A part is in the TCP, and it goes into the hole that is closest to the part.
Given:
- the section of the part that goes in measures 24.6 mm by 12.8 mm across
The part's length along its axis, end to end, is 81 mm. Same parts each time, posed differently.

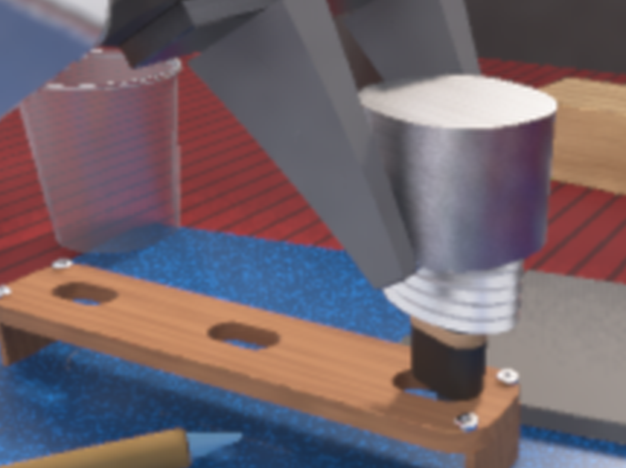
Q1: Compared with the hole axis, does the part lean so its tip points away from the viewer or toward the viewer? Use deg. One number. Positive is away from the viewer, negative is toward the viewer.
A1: 1
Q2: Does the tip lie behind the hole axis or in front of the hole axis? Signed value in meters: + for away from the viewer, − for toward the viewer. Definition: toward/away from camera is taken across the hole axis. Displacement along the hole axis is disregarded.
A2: -0.0009
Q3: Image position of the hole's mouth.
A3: (432, 385)

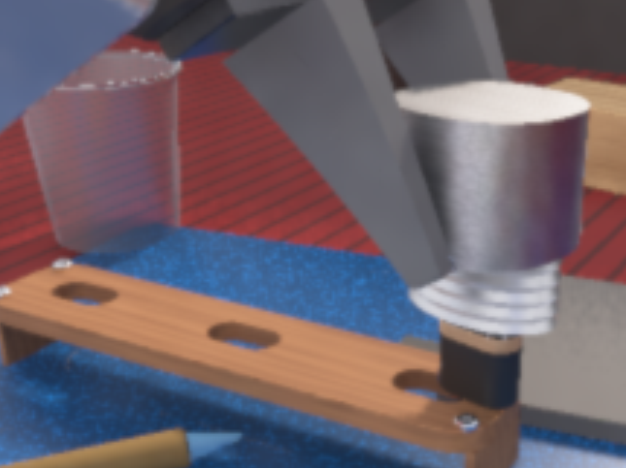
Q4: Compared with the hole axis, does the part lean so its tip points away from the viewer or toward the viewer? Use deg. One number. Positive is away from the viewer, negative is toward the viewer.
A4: -2
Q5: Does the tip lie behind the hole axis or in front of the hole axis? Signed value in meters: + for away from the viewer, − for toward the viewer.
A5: -0.0066
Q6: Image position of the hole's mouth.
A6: (432, 385)

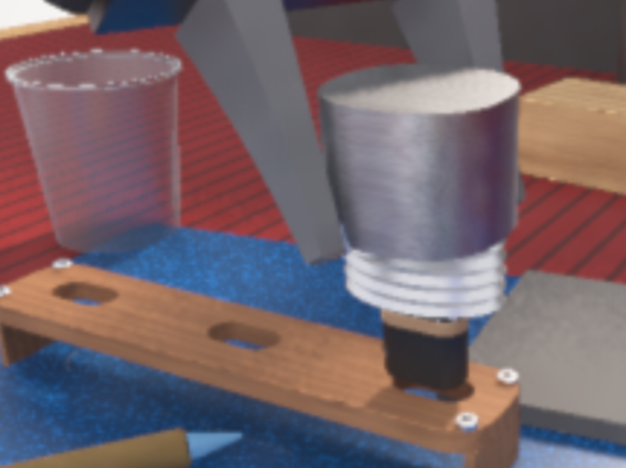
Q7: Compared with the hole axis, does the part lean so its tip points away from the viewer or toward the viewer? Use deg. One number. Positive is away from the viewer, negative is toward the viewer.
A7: 1
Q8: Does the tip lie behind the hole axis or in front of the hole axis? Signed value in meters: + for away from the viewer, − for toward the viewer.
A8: -0.0028
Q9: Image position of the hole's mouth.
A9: (432, 385)

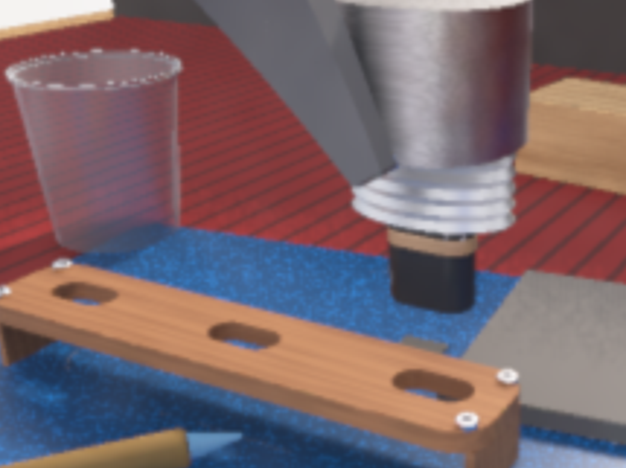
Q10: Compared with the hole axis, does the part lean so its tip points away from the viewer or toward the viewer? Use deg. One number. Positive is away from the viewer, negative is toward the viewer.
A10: 0
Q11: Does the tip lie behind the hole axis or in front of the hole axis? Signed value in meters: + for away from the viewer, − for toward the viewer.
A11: 0.0000
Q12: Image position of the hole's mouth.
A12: (432, 385)

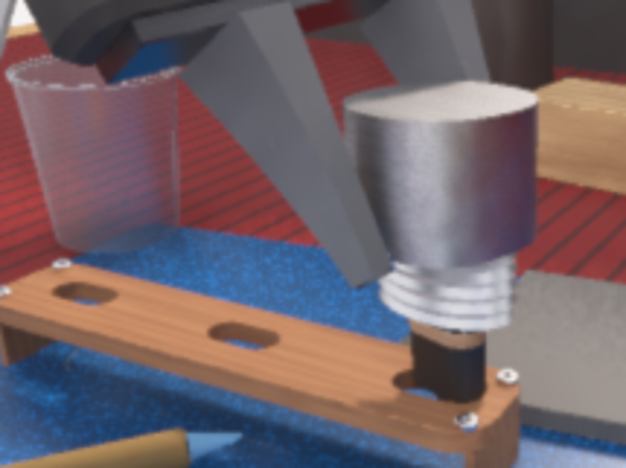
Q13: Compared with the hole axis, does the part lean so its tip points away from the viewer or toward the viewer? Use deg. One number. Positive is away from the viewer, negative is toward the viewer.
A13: -2
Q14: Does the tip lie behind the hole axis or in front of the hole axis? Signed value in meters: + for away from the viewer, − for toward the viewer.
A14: -0.0019
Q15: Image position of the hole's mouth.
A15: (432, 385)

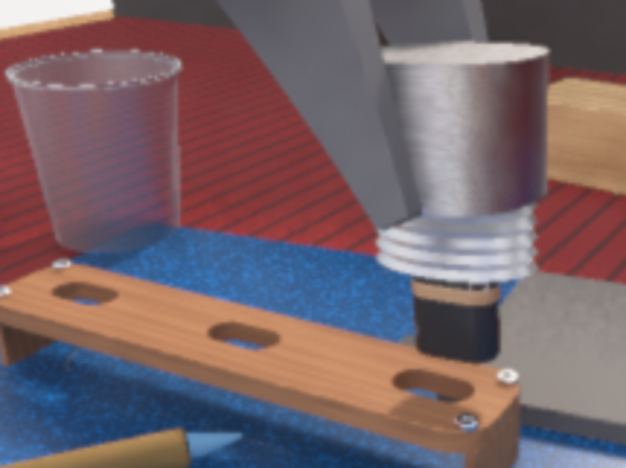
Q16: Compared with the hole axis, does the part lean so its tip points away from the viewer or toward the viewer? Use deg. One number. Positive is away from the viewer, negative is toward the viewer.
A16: -5
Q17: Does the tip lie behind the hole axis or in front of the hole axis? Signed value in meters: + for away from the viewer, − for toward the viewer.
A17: -0.0025
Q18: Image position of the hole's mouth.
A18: (432, 385)

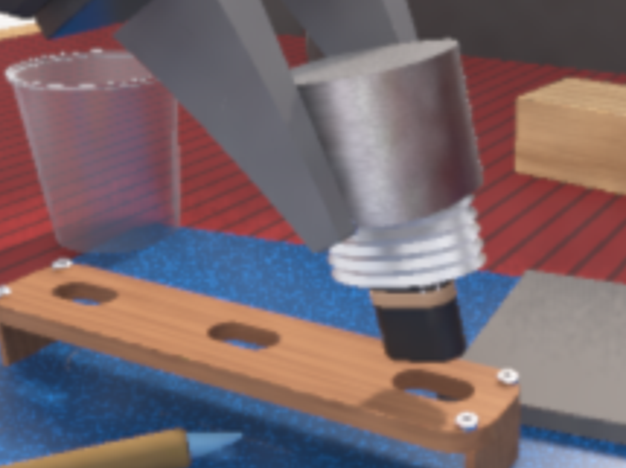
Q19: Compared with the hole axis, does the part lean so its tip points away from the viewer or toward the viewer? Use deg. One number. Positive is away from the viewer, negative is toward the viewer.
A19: -4
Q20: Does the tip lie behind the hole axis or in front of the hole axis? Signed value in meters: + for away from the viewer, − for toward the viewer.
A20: -0.0012
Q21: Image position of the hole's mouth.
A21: (432, 385)

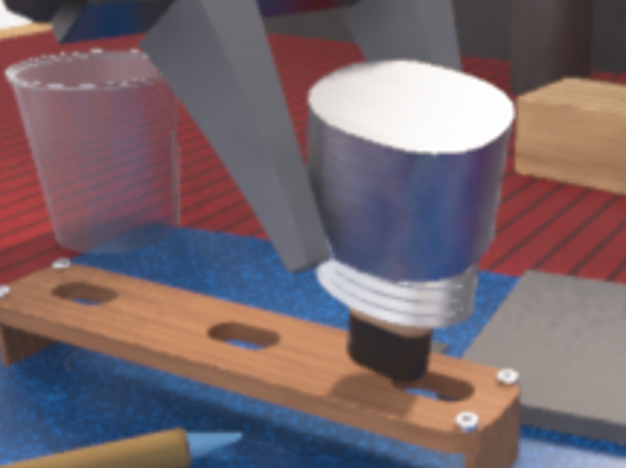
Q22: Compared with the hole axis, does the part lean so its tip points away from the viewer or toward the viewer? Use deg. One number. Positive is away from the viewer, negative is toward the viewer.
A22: 11
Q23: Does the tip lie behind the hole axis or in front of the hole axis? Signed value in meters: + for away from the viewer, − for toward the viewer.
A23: 0.0063
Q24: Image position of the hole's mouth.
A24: (432, 385)
